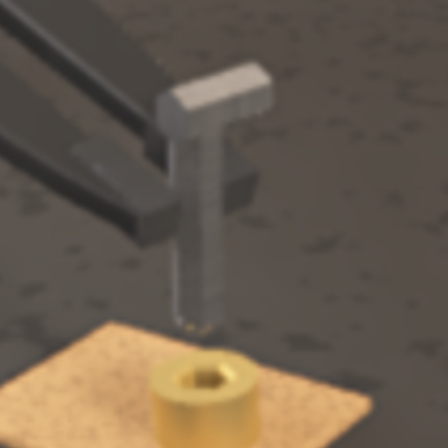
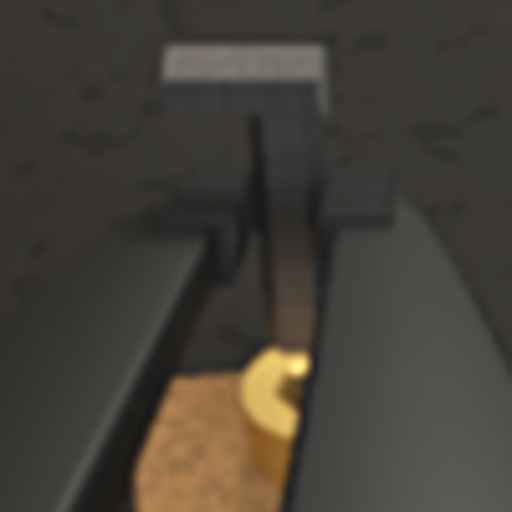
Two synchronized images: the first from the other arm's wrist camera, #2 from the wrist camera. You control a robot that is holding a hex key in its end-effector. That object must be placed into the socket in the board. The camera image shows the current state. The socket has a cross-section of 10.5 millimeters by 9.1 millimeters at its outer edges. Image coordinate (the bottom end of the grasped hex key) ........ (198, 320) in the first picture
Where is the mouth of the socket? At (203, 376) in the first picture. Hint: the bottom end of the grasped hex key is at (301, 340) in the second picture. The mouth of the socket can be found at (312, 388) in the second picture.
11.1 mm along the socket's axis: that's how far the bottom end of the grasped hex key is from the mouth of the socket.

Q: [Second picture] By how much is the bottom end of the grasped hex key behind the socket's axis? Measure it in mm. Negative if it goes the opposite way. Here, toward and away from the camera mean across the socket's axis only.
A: -1
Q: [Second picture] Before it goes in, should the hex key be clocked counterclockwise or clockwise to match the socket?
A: counterclockwise
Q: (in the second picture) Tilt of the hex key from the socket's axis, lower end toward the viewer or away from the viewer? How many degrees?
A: Toward, 3 degrees
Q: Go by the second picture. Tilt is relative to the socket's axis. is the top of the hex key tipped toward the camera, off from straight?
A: no
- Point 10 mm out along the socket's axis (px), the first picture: (200, 329)
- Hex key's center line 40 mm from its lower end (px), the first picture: (194, 121)
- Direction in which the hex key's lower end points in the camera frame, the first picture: [0.05, 0.87, 0.49]
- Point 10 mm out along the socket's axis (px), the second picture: (309, 339)
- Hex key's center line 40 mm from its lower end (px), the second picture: (284, 95)
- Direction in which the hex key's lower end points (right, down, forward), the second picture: [0.01, 0.92, 0.40]
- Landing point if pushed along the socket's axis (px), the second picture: (305, 394)
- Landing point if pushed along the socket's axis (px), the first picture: (202, 371)
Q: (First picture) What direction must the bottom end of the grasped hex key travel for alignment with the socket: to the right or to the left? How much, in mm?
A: 0 mm
